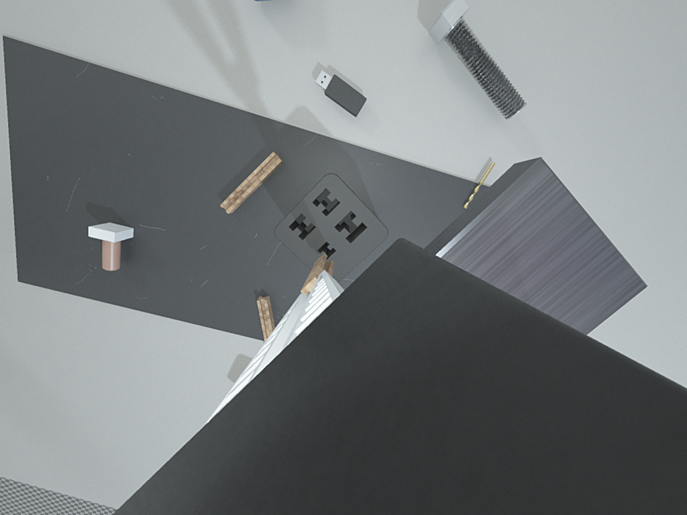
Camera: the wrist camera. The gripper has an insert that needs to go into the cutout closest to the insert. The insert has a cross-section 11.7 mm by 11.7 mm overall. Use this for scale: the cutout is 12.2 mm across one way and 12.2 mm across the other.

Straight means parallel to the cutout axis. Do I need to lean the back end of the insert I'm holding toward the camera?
No.

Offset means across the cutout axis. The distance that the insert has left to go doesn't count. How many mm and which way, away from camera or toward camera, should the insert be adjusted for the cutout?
7.4 mm toward the camera.
